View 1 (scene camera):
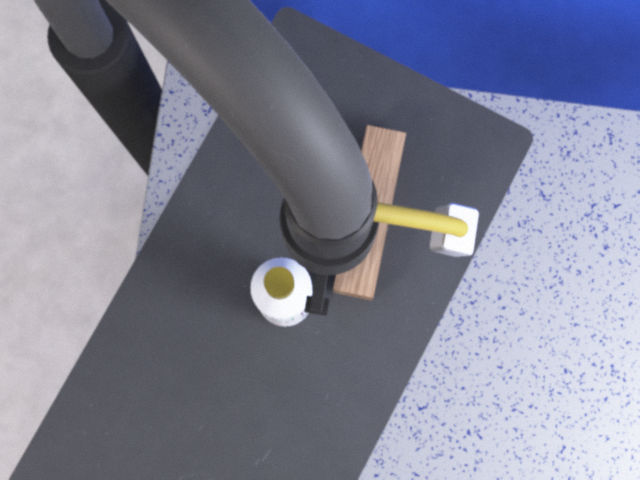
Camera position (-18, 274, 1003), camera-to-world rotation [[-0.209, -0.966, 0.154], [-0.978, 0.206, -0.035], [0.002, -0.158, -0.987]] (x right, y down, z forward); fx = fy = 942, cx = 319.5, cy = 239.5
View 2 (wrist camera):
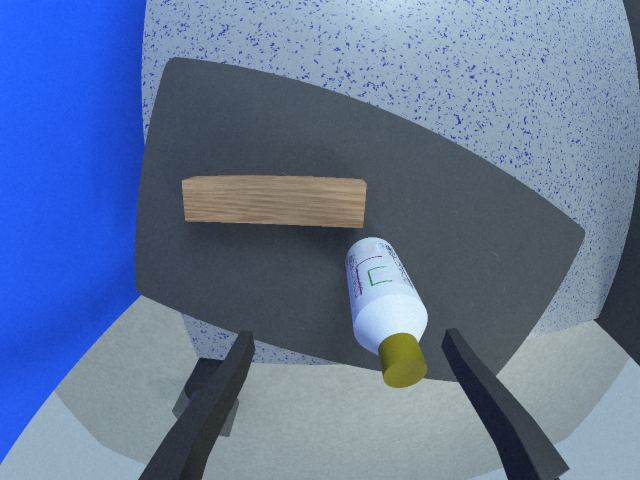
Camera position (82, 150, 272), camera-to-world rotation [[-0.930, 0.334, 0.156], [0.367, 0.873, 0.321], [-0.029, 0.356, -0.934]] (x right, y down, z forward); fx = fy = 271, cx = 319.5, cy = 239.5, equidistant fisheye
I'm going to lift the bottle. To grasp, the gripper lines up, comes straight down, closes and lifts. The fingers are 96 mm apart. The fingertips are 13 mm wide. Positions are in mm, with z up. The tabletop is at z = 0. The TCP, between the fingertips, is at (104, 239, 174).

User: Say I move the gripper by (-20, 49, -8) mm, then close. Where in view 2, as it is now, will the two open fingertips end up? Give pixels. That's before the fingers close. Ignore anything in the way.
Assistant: (326, 380) and (473, 368)

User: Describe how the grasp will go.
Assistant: The fingers miss it, and close on air.

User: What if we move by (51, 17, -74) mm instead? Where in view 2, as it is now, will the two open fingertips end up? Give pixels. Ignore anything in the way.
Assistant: (231, 307) and (350, 311)

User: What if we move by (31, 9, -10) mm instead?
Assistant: (220, 350) and (387, 355)
